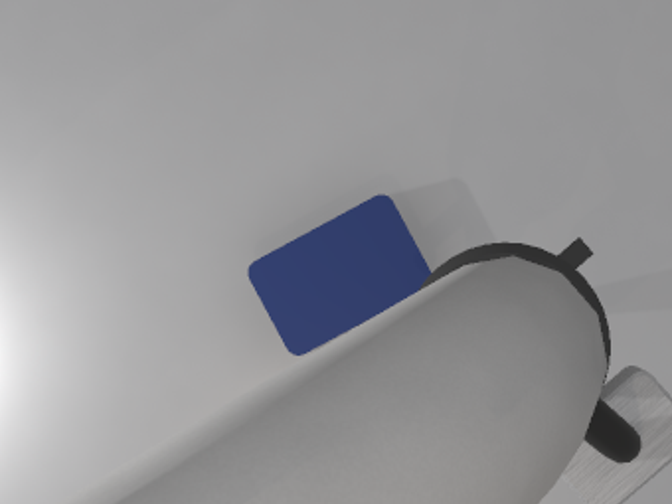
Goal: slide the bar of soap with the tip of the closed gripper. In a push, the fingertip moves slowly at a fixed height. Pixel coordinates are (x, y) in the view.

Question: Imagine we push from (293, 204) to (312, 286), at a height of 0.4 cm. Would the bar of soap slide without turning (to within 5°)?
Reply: No.
